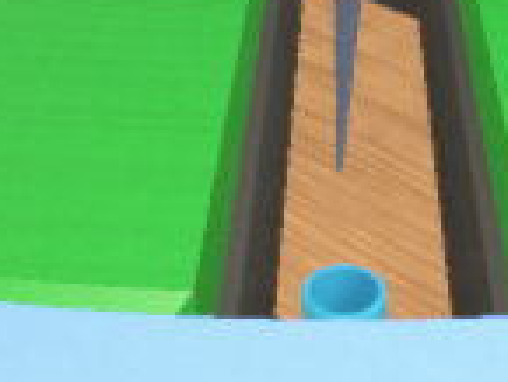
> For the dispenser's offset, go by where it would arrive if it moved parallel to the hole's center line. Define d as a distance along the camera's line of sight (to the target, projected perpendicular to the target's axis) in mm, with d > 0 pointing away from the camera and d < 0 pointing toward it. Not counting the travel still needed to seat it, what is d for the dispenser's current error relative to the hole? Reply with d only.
4.7
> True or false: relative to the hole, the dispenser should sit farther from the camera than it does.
False
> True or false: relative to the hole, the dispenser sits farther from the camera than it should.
True
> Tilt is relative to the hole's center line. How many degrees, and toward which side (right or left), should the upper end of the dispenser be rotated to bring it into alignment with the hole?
2° to the left
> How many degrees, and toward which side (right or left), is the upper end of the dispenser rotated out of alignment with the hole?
2° to the right
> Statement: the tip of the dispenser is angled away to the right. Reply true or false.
false
